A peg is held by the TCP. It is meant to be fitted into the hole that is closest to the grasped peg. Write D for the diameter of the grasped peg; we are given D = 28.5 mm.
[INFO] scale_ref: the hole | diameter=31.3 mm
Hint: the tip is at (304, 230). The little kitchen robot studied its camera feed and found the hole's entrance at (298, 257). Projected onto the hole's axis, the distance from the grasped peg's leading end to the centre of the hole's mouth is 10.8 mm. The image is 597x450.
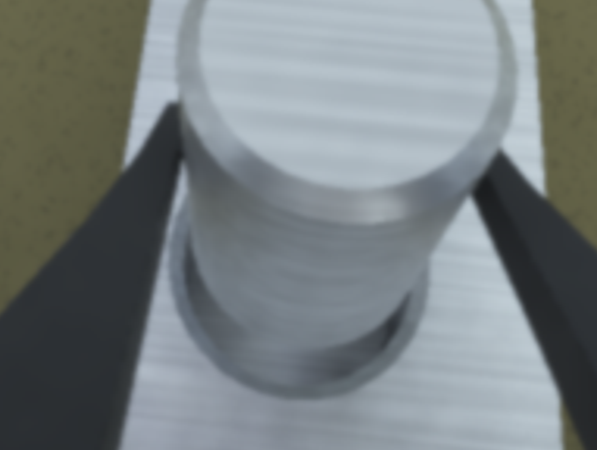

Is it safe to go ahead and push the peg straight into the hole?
Yes. It's lined up and straight, so push it straight in.
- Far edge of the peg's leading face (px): (325, 141)
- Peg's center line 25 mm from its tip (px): (320, 161)
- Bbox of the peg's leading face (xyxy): [207, 138, 401, 333]
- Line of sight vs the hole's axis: 15°
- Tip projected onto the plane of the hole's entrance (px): (299, 254)
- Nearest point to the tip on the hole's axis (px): (303, 234)
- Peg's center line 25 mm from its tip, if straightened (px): (320, 161)
